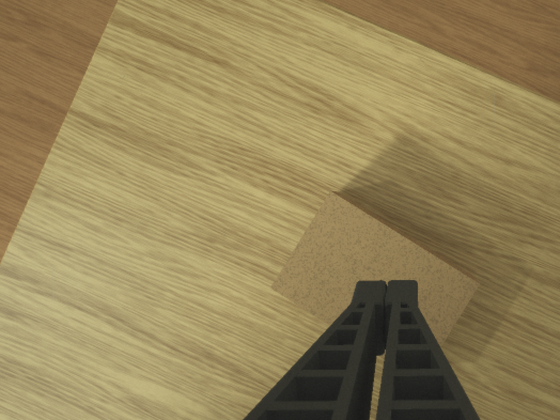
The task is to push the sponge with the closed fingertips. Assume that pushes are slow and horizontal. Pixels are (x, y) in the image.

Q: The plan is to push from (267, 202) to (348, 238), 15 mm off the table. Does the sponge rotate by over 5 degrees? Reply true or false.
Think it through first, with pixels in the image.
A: In the image, it goes mostly right.
The center of mass is at (376, 281).
The push's line passes above the center of mass.
Pushing right, above the center of mass, turns it clockwise.
Answer: true
